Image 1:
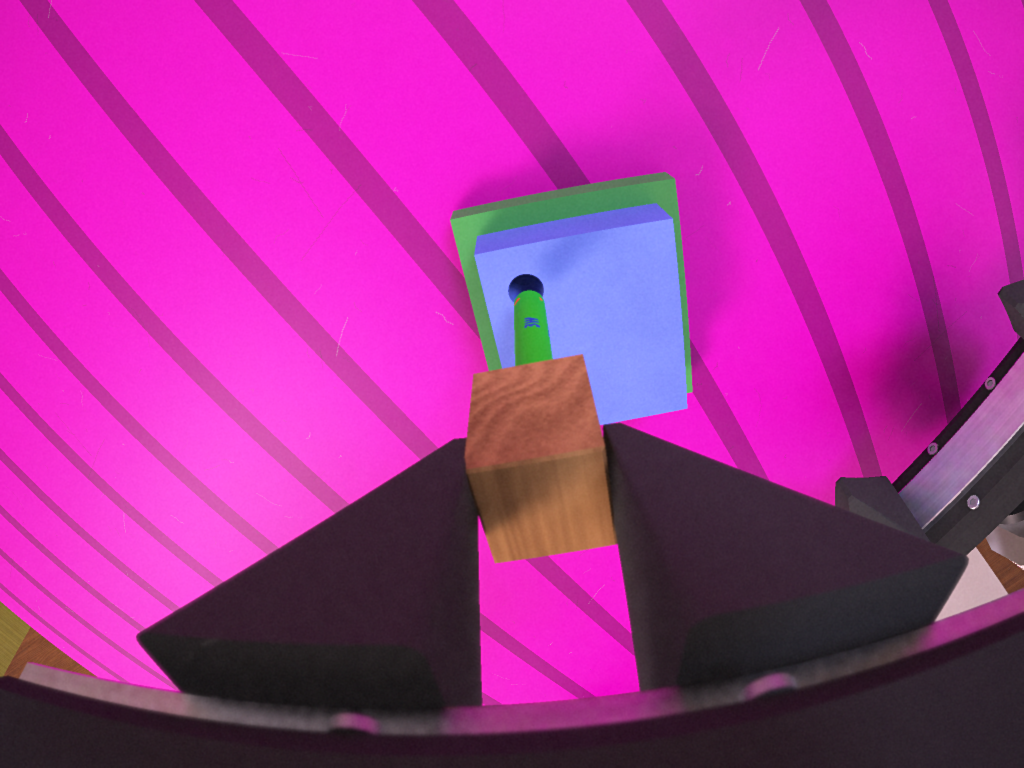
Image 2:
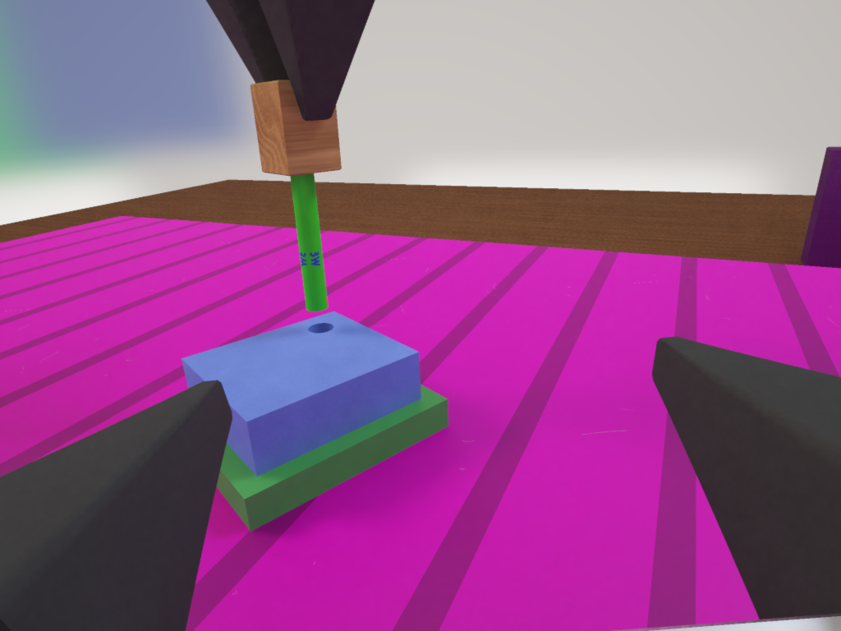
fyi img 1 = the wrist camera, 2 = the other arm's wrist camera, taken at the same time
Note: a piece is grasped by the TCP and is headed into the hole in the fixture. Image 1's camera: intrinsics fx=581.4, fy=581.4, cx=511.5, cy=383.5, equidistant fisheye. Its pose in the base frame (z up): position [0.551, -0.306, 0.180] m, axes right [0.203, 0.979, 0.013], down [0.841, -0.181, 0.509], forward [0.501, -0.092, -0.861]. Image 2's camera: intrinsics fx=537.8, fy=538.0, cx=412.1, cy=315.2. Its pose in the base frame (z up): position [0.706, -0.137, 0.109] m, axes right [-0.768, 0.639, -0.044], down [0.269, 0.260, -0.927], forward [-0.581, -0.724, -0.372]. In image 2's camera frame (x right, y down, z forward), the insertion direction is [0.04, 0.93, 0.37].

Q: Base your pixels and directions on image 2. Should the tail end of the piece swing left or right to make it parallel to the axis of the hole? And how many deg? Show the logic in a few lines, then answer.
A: Tip at (317, 307)
50 mm back along its center line: (302, 175)
If it were straight, that would be at (301, 175)
The difference has a component of 0.4 px right
At about 2.88 px/mm, that's 0.4 / 2.88 = 0.1 mm
Its tail end leans asin(0.1 / 50) = 0° that way
So: 0°
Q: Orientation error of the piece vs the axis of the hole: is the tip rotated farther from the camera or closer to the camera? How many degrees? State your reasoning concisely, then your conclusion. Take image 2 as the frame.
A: If it were straight, the piece would be seen about 70° from end-on
It's seen about 70° from end-on
Its tail end leans 70 - 70 = 0°
So: 0°
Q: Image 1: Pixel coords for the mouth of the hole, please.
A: (526, 290)
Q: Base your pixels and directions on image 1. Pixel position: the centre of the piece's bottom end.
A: (529, 305)
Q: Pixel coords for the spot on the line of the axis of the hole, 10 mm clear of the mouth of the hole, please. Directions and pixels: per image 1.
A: (527, 304)
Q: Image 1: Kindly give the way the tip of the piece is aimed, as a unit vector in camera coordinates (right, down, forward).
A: [-0.01, -0.50, 0.86]
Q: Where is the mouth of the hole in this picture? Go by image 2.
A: (320, 327)
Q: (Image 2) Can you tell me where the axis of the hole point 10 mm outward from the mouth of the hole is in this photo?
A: (318, 304)
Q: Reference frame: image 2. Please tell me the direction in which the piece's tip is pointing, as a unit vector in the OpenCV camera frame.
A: [0.04, 0.93, 0.36]
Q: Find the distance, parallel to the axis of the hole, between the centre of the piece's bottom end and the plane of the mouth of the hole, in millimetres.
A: 8.8 mm
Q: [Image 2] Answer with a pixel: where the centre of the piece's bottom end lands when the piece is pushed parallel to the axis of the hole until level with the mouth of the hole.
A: (319, 328)
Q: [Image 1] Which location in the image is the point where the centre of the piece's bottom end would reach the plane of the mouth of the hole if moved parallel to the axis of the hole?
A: (528, 292)
